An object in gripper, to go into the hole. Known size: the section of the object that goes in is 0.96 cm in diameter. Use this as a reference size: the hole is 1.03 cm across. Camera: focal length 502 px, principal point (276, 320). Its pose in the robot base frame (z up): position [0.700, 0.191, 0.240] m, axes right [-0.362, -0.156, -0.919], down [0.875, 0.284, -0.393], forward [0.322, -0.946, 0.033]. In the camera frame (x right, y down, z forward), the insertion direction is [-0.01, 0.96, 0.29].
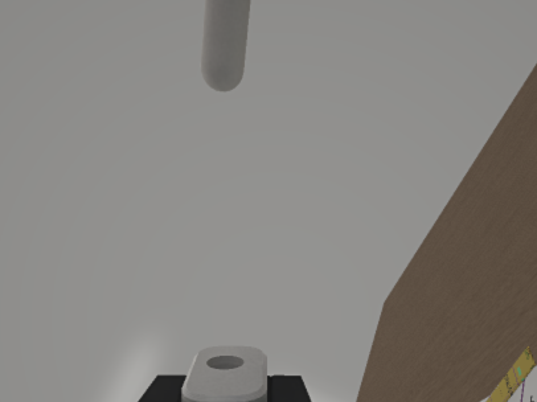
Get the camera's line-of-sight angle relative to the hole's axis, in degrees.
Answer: 68°
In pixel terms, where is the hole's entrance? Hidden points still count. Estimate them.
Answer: (225, 362)
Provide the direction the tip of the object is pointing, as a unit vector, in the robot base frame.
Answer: [0.97, -0.02, -0.24]
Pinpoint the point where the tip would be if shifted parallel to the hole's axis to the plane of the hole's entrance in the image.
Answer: (226, 369)
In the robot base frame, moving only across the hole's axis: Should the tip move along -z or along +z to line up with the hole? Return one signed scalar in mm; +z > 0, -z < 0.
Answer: +1
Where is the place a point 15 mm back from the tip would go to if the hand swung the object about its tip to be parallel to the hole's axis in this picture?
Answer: (218, 15)
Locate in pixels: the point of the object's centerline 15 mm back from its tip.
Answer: (226, 15)
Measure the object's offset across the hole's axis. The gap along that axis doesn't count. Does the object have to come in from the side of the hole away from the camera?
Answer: No
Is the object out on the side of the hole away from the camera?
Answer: No
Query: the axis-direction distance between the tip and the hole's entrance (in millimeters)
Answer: 67 mm
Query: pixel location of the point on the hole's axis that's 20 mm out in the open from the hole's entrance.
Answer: (223, 291)
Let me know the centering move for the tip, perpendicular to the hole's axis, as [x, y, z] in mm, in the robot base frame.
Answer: [0.5, -4.7, 1.3]
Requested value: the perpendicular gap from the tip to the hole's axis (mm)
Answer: 5 mm
